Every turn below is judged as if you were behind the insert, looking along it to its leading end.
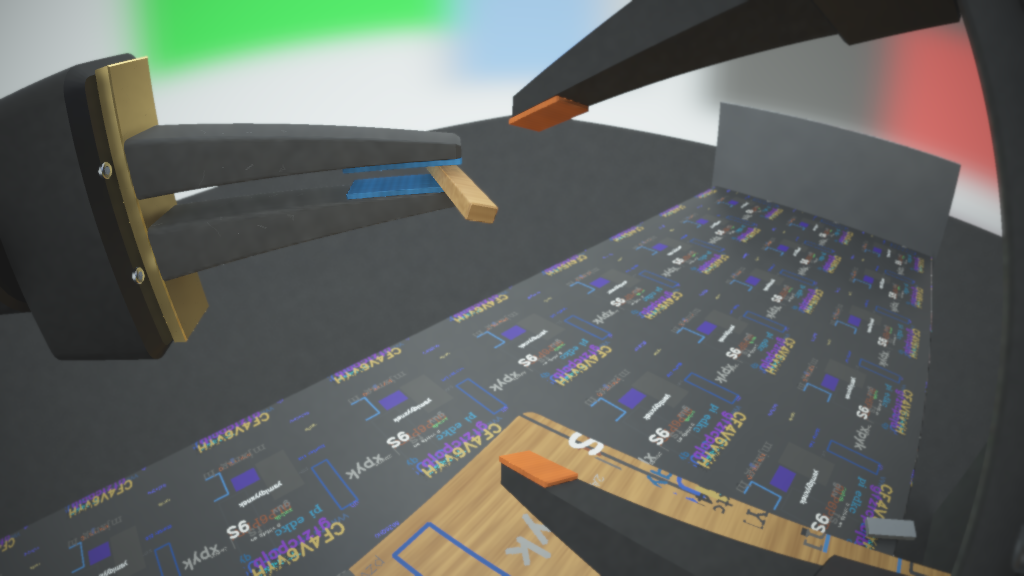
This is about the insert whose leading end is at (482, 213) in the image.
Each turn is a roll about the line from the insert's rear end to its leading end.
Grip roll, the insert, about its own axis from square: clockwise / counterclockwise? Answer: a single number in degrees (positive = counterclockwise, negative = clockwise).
+19

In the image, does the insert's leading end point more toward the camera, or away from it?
Toward
